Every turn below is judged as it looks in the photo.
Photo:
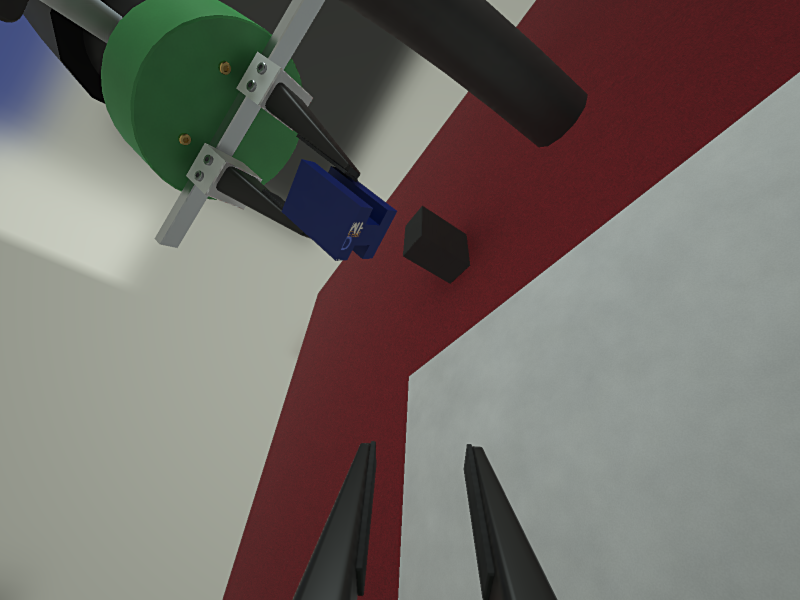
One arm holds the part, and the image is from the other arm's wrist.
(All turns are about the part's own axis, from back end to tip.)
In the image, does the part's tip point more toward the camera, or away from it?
toward

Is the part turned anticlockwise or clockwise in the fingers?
anticlockwise
